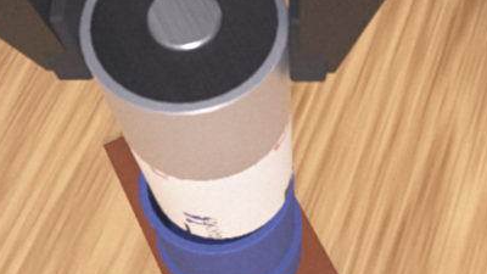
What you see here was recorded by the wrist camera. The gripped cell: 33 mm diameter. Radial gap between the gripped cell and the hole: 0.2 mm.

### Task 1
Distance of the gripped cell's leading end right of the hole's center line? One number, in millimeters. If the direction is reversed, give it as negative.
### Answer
1.9
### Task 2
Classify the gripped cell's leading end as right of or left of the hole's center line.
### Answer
right
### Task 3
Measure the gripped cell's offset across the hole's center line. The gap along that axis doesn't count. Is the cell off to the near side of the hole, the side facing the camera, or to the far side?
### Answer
near
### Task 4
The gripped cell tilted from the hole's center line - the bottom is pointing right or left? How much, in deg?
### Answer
0°
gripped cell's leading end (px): [222, 171]
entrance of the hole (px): [216, 178]
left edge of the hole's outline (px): [148, 196]
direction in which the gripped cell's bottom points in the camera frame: [-0.02, 0.39, 0.92]
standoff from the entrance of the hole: 4.5 mm
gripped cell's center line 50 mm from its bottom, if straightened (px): [194, 58]
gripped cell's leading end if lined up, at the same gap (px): [214, 171]
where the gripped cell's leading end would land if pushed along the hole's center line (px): [224, 179]
